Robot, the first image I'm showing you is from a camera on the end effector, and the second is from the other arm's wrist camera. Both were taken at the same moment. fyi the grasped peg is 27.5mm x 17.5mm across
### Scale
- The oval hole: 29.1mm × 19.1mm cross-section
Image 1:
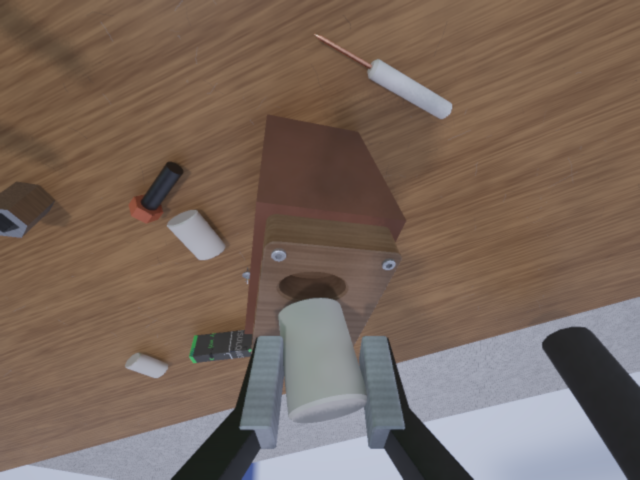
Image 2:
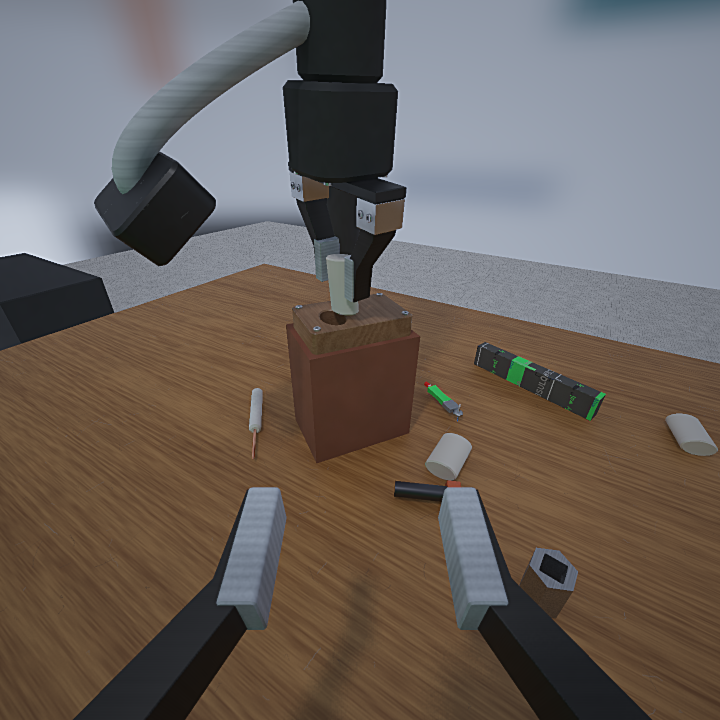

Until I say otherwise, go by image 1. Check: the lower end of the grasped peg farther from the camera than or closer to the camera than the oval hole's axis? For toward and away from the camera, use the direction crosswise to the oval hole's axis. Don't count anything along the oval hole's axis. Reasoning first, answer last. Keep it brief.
Image 1: tip at [309, 310], oval hole at [313, 288]
Image 2: tip at [345, 310], oval hole at [332, 316]
Let g be the gap along the axis, d the offset away from image 1's camera, and s the offset to the right in image 1
s ≈ -2.4 mm
In image 1 it looks 9.0 mm out along the axis: 0.78 g + 0.63 d + 0.01 s = 9.0
In image 2 it looks 9.6 mm across the axis (right is positive): 0.82 d - 0.58 s = 9.6
Solving: g = 3.5 mm, d = 10.0 mm
Final answer: farther
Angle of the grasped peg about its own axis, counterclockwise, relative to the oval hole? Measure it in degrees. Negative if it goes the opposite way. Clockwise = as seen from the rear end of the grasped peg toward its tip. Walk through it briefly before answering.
Across its tip, its midline runs from [281, 314] to [337, 305]
Matched to the oval hole, that would run from [281, 310] to [336, 309]
So it's rolled about 12° counterclockwise
Final answer: 12
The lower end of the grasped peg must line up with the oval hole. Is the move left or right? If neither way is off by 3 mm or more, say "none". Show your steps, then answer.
Tip at [309, 310], oval hole at [313, 288]
Gap along the axis ≈ 3.4 mm
Pushed straight in, it lands at [309, 303]
Its miss has a component of 5.6 px left
Scale that way ≈ 2.3 px/mm
Offset = 5.6 / 2.3 = 2.4 mm
Final answer: none
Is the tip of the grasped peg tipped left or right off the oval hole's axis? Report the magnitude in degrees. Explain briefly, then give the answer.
Tip at [309, 310]
30 mm back along its center line: [323, 377]
If it were straight, that would be at [315, 379]
The difference has a component of 7.8 px right
At about 2.79 px/mm, that's 7.8 / 2.79 = 2.8 mm
Its rear end leans asin(2.8 / 30) = 5° that way, so its tip points left
Final answer: 5° left
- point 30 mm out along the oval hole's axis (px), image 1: [320, 356]
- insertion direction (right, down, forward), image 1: [-0.11, -0.65, 0.75]
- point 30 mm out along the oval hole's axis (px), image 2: [331, 279]
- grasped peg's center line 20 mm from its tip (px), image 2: [342, 285]
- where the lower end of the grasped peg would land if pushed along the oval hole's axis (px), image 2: [345, 314]
